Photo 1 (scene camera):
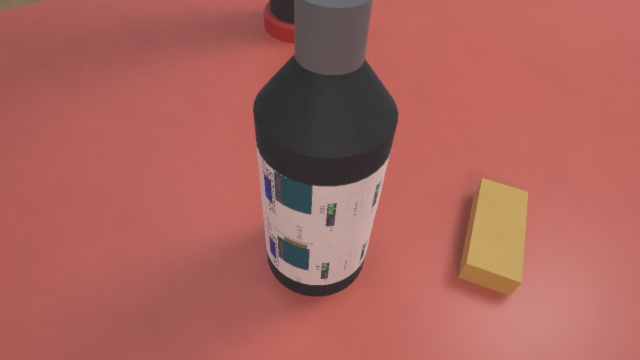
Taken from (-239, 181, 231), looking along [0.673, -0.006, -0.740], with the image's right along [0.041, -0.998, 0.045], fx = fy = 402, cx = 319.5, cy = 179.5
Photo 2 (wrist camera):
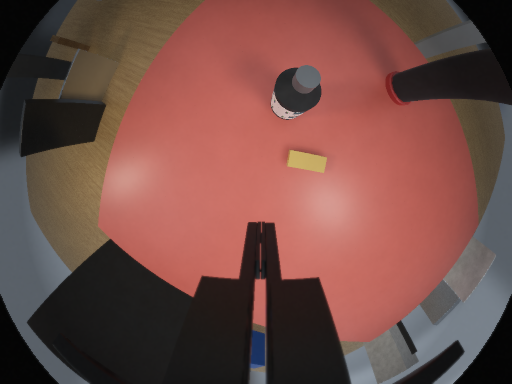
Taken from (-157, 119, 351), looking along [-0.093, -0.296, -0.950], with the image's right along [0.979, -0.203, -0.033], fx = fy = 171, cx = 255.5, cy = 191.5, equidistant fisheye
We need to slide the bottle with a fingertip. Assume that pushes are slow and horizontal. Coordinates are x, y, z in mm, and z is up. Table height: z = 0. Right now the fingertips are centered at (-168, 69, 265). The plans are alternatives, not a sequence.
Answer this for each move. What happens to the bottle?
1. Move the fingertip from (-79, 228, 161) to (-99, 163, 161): It starts to tip over.
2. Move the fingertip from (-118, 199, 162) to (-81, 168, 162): It starts to tip over.
